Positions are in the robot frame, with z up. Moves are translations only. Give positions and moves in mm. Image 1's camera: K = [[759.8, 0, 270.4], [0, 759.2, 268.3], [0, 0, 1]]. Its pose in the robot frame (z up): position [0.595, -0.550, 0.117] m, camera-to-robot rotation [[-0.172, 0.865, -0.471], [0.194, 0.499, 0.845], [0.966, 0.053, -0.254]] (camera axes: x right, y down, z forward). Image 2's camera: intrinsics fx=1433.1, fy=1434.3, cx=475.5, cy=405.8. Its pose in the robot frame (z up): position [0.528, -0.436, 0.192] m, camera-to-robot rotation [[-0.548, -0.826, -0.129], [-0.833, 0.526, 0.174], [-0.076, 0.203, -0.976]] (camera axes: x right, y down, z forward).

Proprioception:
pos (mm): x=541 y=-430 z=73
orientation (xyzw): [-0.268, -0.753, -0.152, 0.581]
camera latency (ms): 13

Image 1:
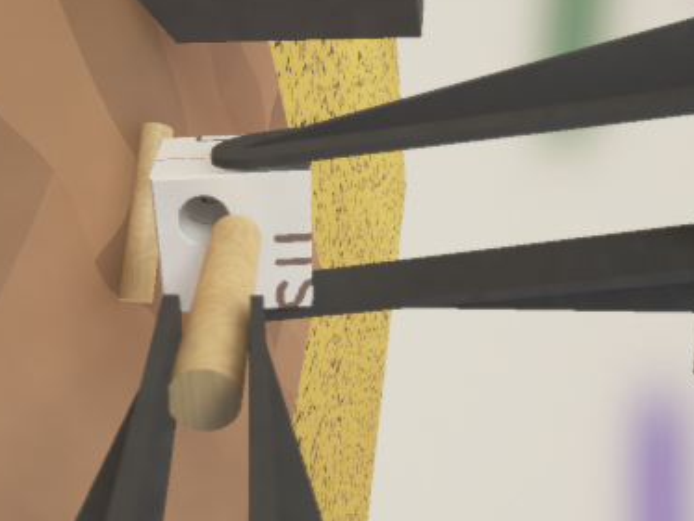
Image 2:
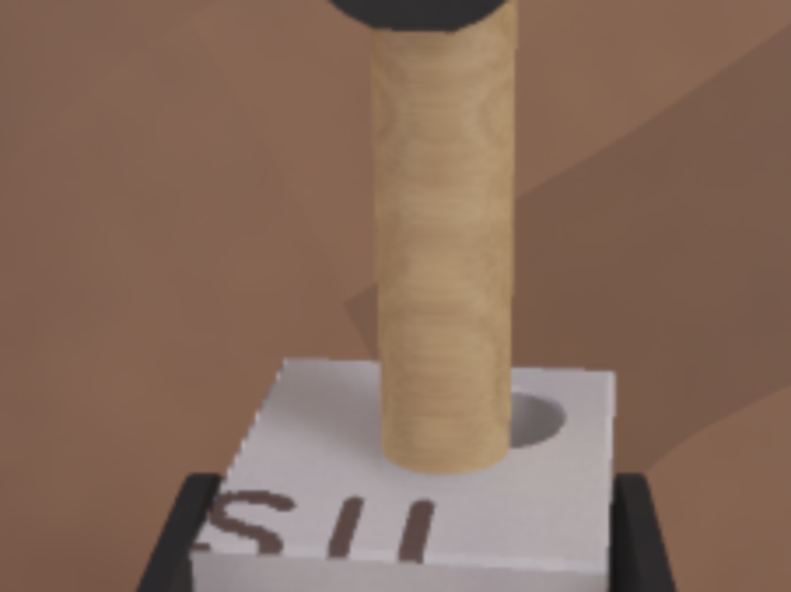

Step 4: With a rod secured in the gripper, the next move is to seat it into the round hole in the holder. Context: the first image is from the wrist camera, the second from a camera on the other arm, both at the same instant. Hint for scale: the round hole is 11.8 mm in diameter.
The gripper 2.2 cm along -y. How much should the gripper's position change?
x=0 y=-22 z=0
